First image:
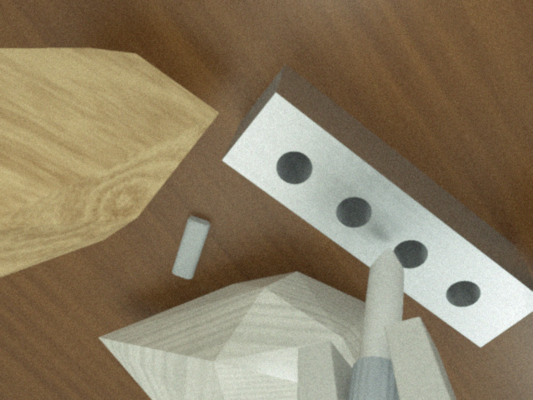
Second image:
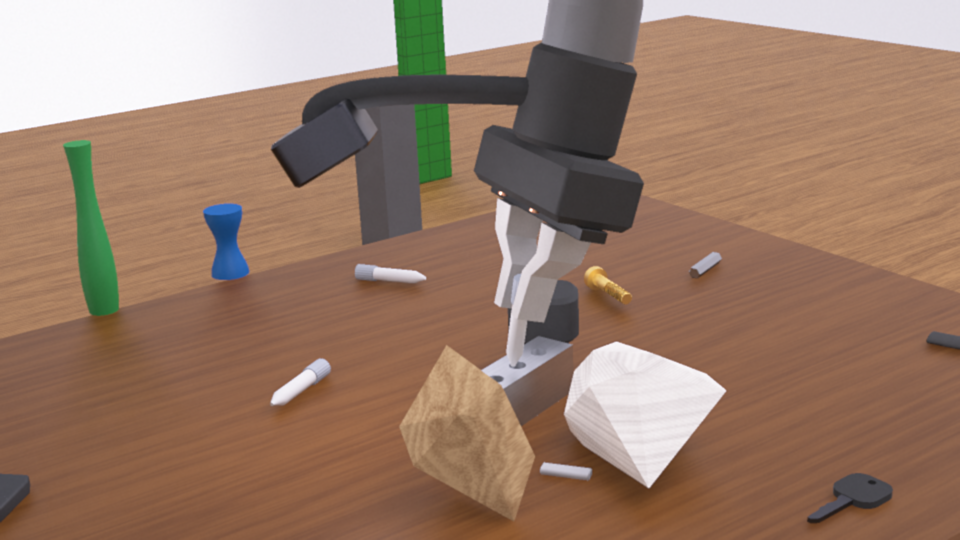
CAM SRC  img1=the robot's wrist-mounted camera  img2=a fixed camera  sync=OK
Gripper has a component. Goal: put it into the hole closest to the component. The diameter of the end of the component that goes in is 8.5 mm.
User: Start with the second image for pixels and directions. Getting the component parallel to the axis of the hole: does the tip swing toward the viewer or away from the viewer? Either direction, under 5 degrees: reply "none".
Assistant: toward
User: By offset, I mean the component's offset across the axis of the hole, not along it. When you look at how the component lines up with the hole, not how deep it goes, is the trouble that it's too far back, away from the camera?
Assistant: No
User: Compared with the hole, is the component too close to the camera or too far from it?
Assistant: Too close
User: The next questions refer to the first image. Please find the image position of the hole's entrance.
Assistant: (410, 254)
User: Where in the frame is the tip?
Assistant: (388, 251)
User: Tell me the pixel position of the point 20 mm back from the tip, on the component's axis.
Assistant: (383, 308)
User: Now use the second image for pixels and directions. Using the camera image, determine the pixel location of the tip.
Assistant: (512, 365)
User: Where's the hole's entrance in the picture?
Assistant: (517, 365)
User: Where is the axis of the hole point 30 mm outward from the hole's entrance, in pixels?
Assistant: (515, 312)
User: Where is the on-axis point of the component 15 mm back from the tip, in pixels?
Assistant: (516, 340)
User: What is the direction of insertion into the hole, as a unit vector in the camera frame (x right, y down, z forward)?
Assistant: [0.05, 0.94, 0.34]
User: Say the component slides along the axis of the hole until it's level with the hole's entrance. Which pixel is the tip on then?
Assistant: (513, 370)
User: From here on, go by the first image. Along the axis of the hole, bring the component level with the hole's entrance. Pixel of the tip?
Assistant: (387, 245)
